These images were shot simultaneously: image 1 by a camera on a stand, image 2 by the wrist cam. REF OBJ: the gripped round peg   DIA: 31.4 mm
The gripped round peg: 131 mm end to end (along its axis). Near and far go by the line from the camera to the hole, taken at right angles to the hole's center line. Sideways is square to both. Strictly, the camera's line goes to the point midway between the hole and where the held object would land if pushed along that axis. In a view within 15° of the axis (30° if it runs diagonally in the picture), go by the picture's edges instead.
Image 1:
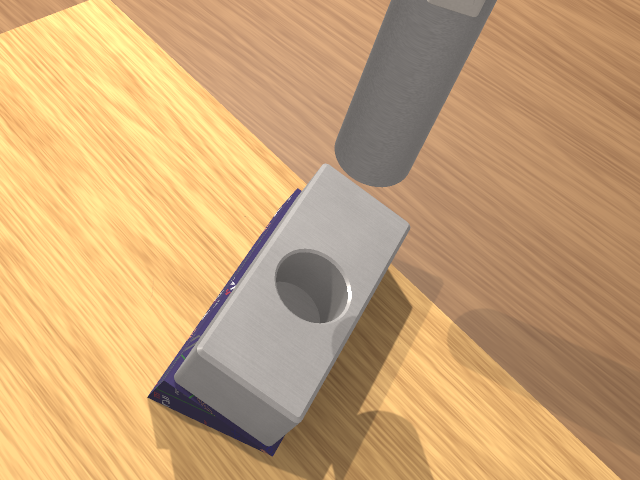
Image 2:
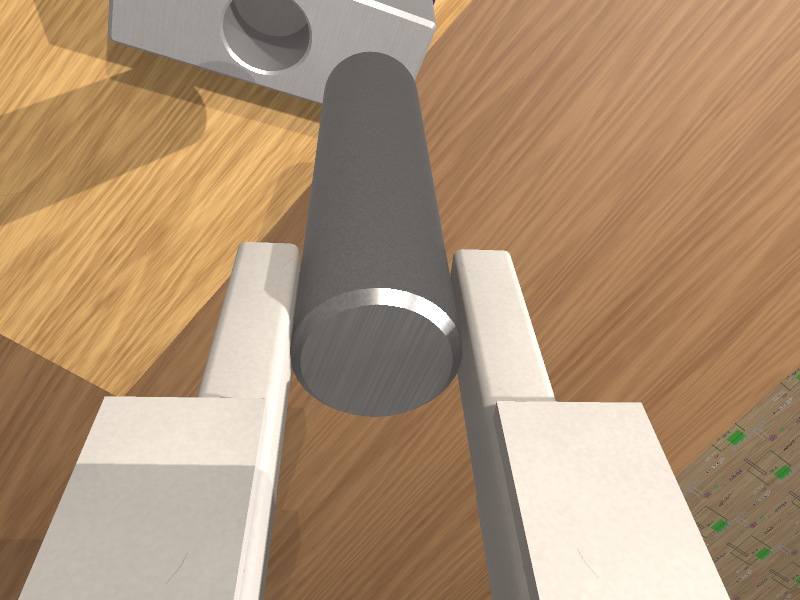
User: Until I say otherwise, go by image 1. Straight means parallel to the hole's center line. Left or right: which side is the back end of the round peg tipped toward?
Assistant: Left
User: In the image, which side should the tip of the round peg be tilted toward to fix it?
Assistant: Left
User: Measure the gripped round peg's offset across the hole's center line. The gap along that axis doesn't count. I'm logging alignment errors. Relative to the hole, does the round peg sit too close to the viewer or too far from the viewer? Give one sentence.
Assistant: It sits too far from the viewer.
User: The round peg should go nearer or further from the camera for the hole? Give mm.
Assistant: Nearer, 35.2 mm.
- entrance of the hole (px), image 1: [313, 286]
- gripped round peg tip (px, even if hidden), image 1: [371, 157]
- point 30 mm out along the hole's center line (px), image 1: [345, 252]
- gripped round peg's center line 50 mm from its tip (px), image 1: [410, 72]
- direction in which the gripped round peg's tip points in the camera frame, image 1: [-0.23, 0.53, 0.82]
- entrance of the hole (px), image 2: [266, 33]
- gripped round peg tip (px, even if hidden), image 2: [371, 97]
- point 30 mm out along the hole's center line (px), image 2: [257, 76]
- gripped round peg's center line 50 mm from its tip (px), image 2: [372, 163]
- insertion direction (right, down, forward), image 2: [-0.04, -0.75, 0.66]
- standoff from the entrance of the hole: 41.6 mm
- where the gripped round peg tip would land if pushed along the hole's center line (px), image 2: [370, 36]
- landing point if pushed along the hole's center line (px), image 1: [327, 209]
